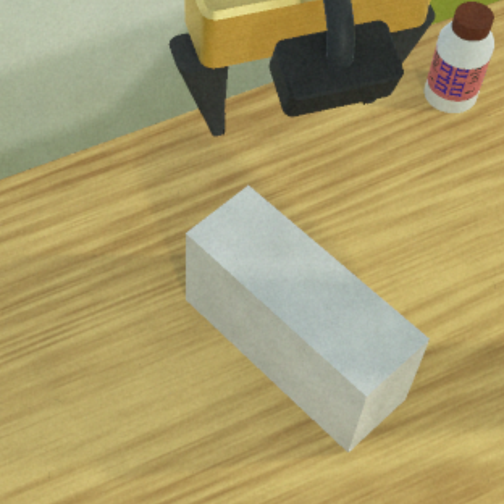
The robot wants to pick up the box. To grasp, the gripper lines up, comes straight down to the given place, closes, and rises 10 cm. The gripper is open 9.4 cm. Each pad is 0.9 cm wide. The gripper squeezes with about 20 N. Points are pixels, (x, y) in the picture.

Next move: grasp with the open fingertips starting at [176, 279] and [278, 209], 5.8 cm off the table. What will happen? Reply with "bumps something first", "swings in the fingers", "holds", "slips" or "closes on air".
holds
